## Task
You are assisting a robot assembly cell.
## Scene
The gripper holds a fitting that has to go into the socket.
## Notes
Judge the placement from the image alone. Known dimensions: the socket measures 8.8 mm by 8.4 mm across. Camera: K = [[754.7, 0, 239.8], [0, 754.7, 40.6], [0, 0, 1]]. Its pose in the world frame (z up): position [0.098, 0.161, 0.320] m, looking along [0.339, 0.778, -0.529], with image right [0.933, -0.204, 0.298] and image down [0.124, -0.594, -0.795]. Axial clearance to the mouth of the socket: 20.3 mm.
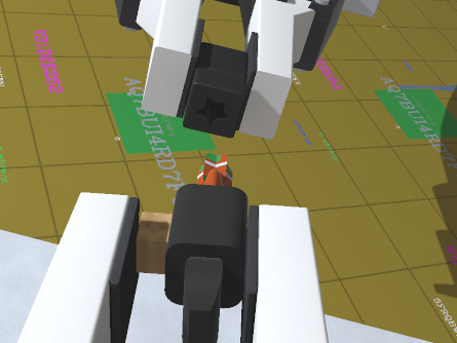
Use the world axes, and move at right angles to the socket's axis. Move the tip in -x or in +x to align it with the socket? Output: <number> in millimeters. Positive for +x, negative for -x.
-2
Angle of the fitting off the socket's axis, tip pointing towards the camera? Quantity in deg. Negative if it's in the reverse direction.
0
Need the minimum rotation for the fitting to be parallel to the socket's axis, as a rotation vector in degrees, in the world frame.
[0, 0, 0]
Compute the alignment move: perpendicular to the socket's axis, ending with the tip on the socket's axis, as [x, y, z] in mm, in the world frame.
[-1.9, 0.6, 0.0]
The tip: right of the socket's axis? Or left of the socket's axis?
Right
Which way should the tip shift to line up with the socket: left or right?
Left
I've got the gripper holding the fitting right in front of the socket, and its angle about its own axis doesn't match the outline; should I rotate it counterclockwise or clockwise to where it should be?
Rotate it 11° clockwise.
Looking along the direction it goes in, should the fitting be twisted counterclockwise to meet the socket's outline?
No.
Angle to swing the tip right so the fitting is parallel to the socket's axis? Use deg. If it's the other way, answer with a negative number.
0
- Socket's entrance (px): (213, 111)
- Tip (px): (216, 161)
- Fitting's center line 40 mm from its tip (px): (203, 291)
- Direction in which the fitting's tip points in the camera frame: [0.03, -0.45, 0.89]
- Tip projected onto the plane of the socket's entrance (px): (221, 113)
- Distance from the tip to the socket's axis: 2 mm
